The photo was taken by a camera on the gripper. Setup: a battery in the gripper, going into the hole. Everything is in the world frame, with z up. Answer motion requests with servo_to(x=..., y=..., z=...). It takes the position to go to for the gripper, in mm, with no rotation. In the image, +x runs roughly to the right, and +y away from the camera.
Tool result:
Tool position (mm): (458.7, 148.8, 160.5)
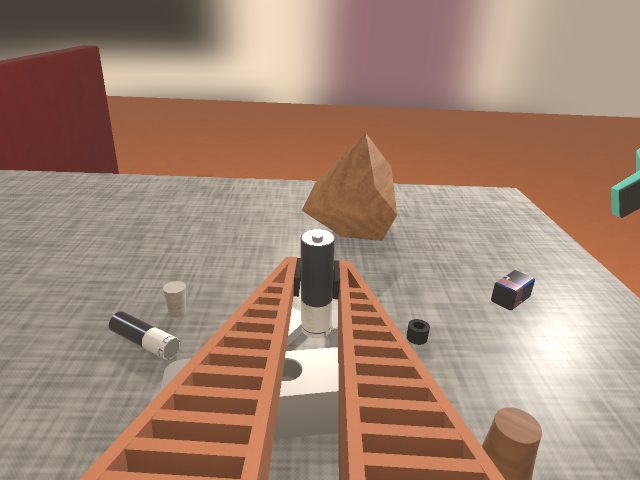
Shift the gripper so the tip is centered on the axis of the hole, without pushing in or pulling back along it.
servo_to(x=445.7, y=160.7, z=160.5)

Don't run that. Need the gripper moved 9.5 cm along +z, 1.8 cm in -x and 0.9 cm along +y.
servo_to(x=440.7, y=157.8, z=255.5)
